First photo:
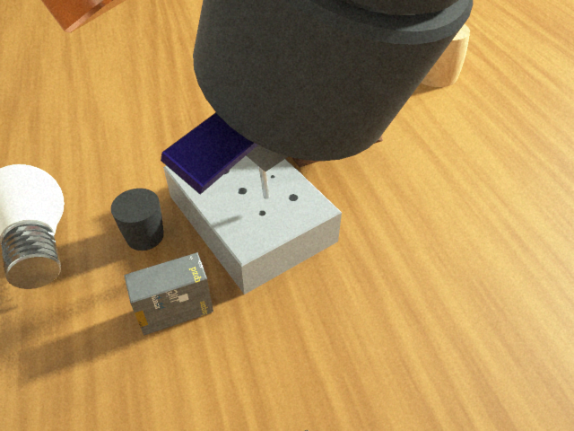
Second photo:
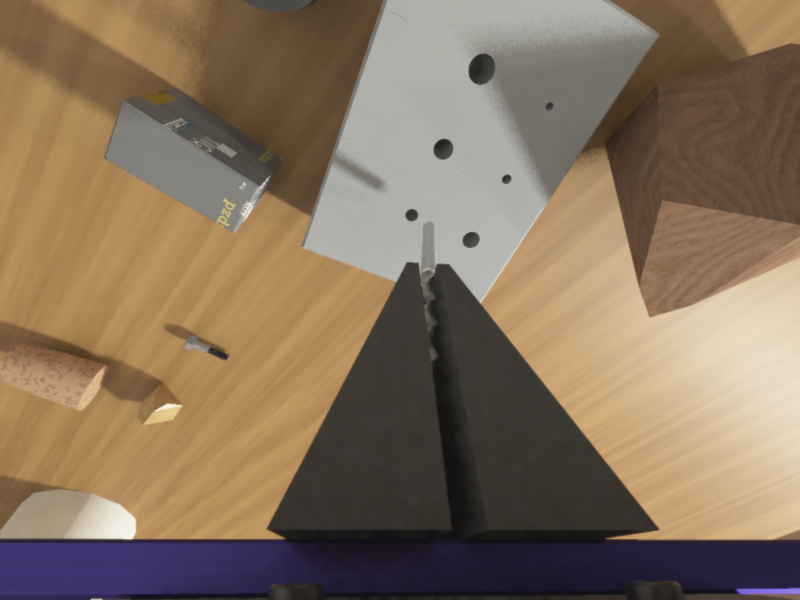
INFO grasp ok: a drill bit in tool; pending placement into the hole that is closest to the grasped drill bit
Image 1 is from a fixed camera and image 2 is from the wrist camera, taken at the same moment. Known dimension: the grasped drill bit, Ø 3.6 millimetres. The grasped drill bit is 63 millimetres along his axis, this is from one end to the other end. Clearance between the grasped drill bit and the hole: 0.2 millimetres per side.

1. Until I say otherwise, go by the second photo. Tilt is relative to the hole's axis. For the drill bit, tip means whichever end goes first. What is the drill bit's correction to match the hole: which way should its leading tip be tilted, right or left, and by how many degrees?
Left, 6 degrees
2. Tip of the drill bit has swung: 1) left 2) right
2
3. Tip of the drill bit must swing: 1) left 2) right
1
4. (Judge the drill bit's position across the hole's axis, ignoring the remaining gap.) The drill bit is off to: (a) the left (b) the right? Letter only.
b
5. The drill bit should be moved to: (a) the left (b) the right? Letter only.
a
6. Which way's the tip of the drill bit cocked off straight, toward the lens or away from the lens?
Away
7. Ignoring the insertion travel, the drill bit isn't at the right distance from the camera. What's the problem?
It's too far from the camera.
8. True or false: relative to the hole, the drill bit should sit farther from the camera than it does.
False
